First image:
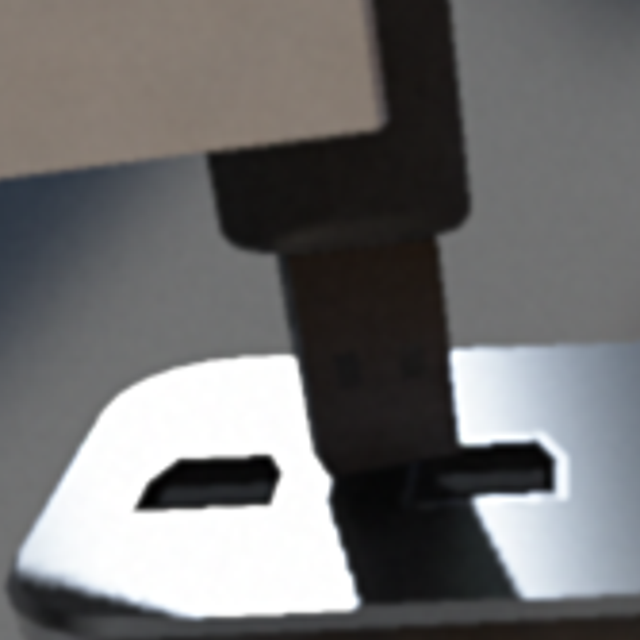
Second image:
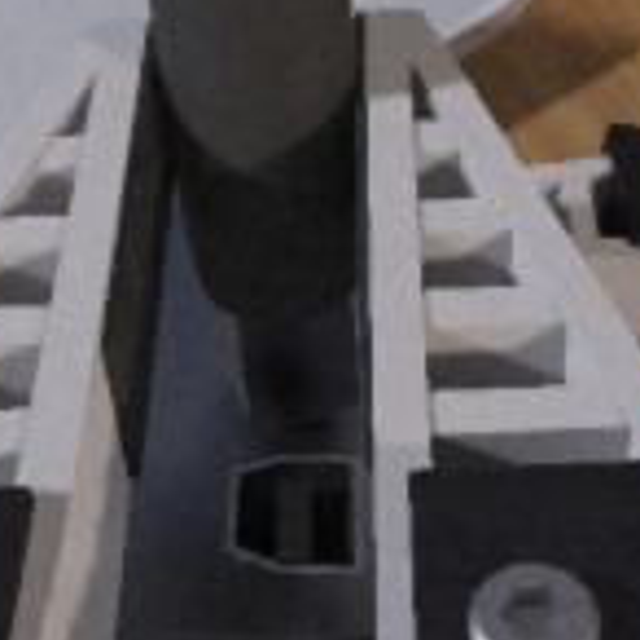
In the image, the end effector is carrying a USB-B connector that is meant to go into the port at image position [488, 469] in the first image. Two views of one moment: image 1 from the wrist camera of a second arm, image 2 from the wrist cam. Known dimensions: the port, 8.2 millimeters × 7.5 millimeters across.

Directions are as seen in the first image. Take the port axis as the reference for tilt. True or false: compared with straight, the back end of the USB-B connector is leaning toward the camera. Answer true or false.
false
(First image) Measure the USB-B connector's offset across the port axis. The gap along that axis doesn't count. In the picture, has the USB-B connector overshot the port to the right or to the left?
It has overshot to the left.
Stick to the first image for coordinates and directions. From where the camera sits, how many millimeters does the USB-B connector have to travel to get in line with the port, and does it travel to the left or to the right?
6.0 mm, to the right
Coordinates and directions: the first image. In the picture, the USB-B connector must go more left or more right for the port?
More right
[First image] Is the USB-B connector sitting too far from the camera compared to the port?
Yes
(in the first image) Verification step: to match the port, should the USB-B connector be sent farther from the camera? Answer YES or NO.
NO
